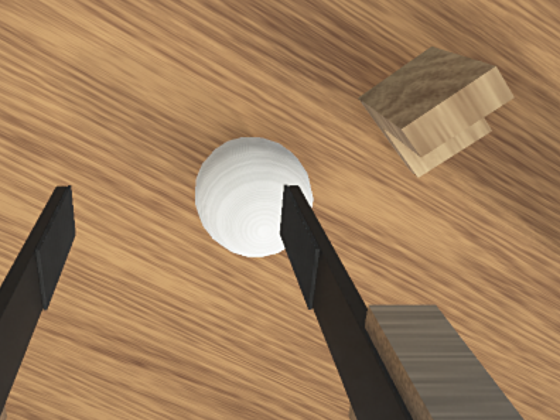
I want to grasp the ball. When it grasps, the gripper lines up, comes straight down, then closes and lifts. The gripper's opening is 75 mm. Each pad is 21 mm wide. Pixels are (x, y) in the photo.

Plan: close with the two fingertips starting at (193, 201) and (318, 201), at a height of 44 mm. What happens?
It's held firmly, and lifts cleanly.
